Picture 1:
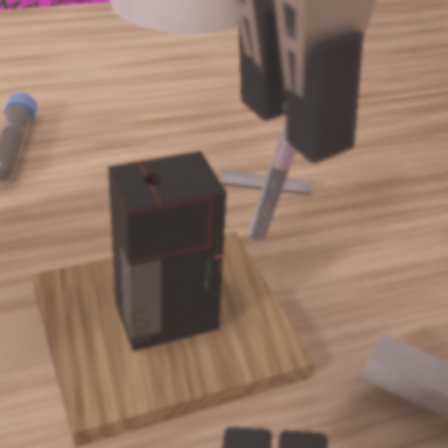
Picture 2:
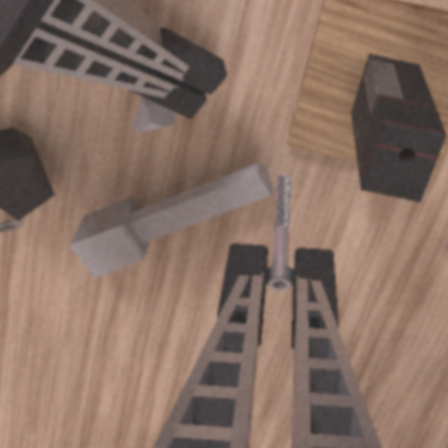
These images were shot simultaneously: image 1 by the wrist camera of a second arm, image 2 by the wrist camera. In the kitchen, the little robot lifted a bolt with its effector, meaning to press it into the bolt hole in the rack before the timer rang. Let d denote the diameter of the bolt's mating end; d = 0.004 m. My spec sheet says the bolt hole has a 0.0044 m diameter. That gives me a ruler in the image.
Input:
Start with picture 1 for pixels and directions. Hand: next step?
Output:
Swing the bolt's tail end 13° to the left and 9° toward the viewer, pivoting on its tip. Shift the bolt 22.0 mm to the left and 25.4 mm away from the viewer. Then slide it straight in.
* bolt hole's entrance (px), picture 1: (153, 179)
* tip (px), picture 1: (255, 237)
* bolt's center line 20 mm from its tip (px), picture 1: (286, 148)
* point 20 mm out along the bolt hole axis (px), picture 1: (152, 102)
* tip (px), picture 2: (284, 178)
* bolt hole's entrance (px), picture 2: (407, 155)
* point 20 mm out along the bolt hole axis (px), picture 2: (418, 201)
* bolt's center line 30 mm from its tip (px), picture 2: (279, 280)
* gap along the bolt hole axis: 5.1 mm
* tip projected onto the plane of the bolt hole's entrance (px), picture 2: (284, 167)
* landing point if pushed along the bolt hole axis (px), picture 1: (254, 256)
